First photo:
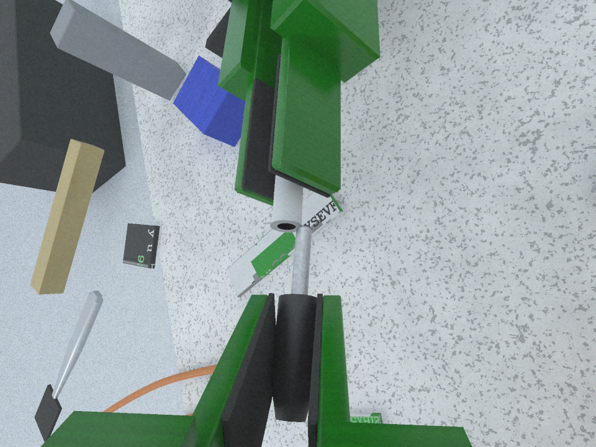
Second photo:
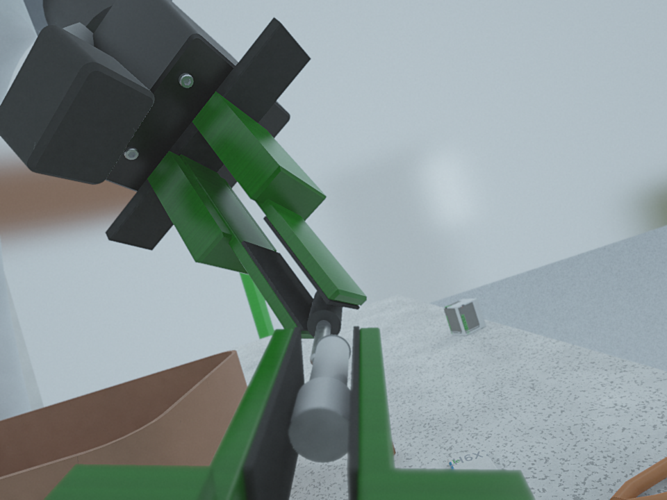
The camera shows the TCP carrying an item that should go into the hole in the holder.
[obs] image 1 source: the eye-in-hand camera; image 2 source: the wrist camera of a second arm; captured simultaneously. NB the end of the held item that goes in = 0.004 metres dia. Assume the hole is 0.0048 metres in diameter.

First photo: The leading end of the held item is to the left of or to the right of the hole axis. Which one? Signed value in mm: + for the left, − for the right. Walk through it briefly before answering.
Tip at (304, 227), hole at (286, 226)
Gap along the axis ≈ 0.6 mm
Pushed straight in, it lands at (304, 225)
Its miss has a component of 17.7 px to the right
Scale that way ≈ 3.91 px/mm
Offset = 17.7 / 3.91 = 4.5 mm
So: -4.5
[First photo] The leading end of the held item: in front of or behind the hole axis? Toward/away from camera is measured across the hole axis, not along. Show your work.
The first photo: tip at (304, 227), hole at (286, 226)
The second photo: tip at (317, 361), hole at (332, 351)
Let g be the gap along the axis, d the offset away from the first photo's camera, and s the offset to the right in the first photo
s ≈ 4.5 mm
In the first photo it looks 0.1 mm out along the axis: 0.93 g + 0.36 d - 0.01 s = 0.1
In the second photo it looks -3.1 mm across the axis (right is positive): 0.87 d - 0.49 s = -3.1
Solving: g = 0.6 mm, d = -1.0 mm
So: in front
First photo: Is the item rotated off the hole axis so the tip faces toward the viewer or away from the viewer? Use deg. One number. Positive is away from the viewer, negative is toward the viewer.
+2
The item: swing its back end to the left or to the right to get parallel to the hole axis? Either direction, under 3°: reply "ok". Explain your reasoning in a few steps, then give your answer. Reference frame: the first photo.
Tip at (304, 227)
30 mm back along its center line: (295, 352)
If it were straight, that would be at (299, 353)
The difference has a component of 4.0 px to the left
At about 4.52 px/mm, that's 4.0 / 4.52 = 0.9 mm
Its back end leans asin(0.9 / 30) = 2° that way, so its tip points to the right
So: ok
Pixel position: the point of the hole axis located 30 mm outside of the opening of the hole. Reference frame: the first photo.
(279, 350)
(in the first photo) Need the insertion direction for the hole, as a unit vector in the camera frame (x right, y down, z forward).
[0.04, -0.93, 0.37]
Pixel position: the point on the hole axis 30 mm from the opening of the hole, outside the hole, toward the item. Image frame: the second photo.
(339, 303)
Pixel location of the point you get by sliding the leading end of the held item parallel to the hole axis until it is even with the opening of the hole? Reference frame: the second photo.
(317, 362)
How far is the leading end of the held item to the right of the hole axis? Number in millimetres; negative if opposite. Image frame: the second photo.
-3.0
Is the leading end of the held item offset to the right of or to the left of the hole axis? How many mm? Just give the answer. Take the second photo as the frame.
3.0 mm left
